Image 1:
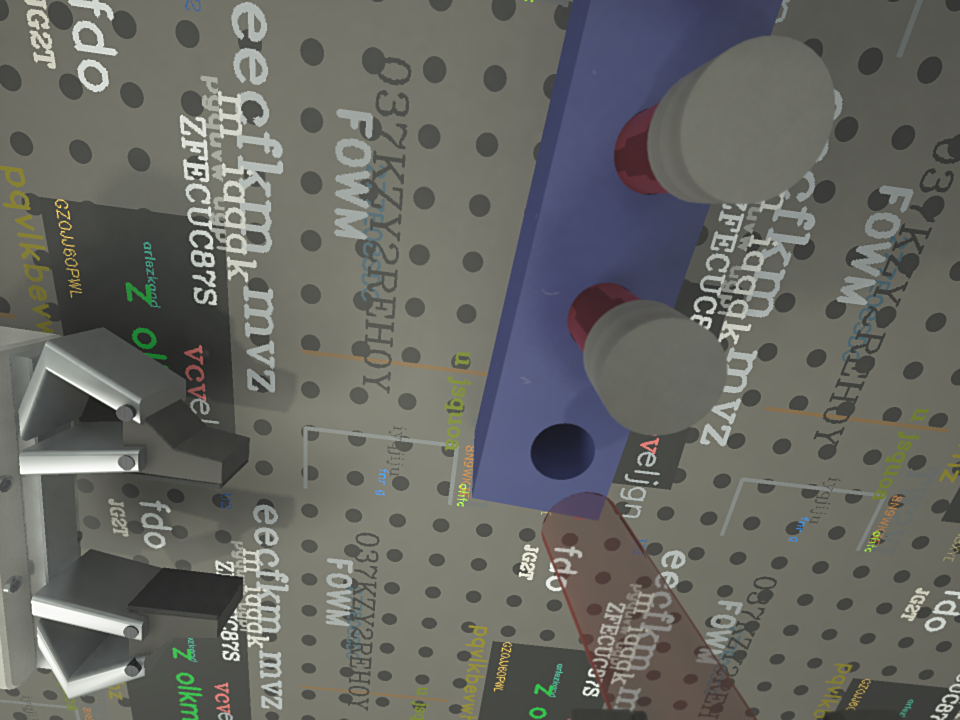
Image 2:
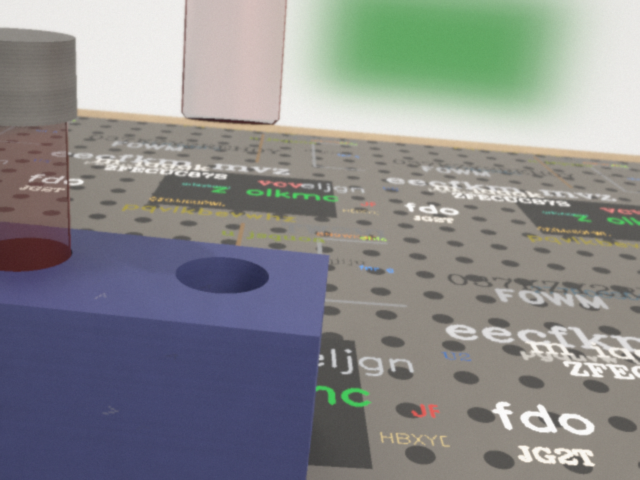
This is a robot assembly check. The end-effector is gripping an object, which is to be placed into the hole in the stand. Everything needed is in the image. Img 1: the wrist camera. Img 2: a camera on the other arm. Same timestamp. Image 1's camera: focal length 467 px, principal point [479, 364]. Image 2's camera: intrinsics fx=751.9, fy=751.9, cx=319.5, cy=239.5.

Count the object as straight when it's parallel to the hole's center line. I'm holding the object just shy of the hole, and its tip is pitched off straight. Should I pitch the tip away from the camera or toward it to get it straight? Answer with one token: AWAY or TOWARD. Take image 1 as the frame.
AWAY
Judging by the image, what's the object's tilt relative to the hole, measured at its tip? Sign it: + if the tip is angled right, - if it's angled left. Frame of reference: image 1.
-8°
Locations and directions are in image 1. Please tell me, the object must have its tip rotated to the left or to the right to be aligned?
To the right.
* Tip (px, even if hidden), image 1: [579, 523]
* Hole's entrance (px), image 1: [562, 452]
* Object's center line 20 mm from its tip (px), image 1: [616, 596]
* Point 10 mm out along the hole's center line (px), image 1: [568, 471]
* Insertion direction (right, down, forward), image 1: [0.01, -0.34, 0.94]
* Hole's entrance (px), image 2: [222, 274]
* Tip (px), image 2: [230, 121]
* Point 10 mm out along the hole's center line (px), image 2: [224, 226]
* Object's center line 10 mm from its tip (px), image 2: [233, 64]
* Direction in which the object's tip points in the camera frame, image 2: [-0.07, 0.98, 0.20]
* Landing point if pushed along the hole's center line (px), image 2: [222, 276]
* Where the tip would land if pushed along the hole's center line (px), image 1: [558, 452]
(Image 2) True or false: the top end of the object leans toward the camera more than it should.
False
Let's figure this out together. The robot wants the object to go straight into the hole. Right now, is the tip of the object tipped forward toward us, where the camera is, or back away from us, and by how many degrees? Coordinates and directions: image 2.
Forward toward us, 9 degrees.
